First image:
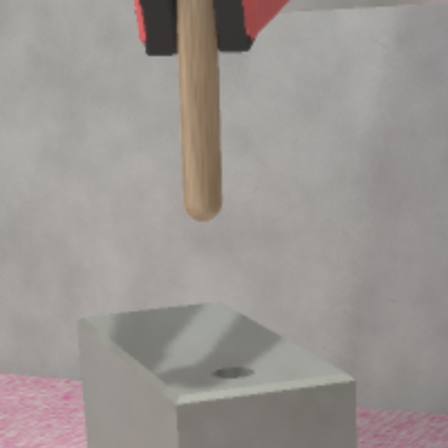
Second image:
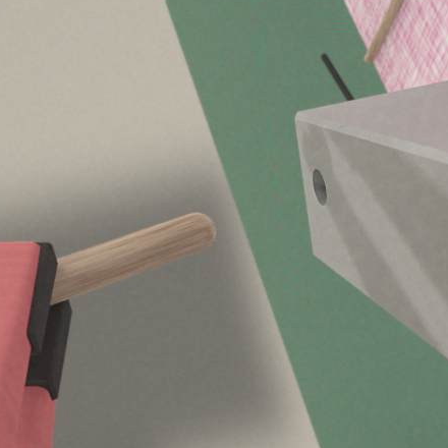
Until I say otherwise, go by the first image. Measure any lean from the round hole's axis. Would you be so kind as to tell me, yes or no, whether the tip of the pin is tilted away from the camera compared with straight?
No

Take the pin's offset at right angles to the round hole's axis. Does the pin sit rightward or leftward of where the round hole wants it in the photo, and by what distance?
Leftward, 3.6 mm

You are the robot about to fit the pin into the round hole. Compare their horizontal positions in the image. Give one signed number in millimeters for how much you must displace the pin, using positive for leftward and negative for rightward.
-3.6 mm

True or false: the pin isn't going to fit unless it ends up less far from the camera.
True

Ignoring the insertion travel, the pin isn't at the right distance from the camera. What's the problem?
It's too far from the camera.
